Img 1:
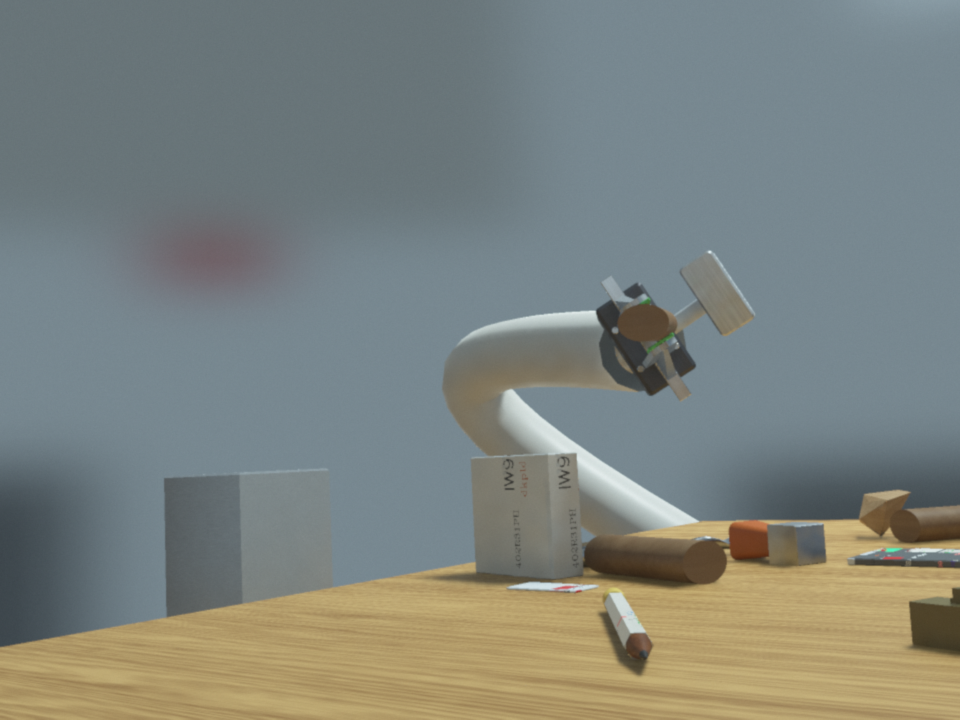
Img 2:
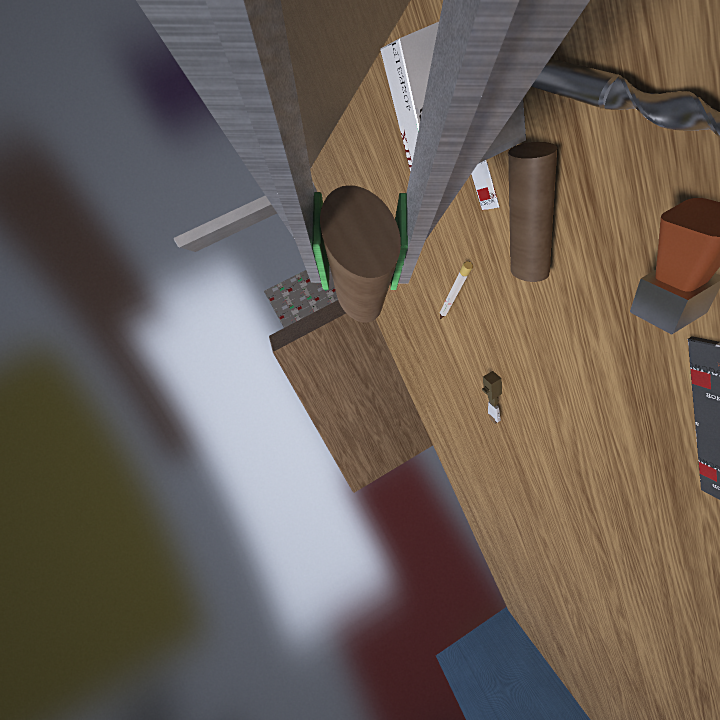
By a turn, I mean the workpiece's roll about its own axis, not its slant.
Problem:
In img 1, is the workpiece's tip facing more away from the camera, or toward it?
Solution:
Toward
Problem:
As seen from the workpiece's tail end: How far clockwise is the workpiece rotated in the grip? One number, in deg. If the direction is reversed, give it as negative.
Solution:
-30
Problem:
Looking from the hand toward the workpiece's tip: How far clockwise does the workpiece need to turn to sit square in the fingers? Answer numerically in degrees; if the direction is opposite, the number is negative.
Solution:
30
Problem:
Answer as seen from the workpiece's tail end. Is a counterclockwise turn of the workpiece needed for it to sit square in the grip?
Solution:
No
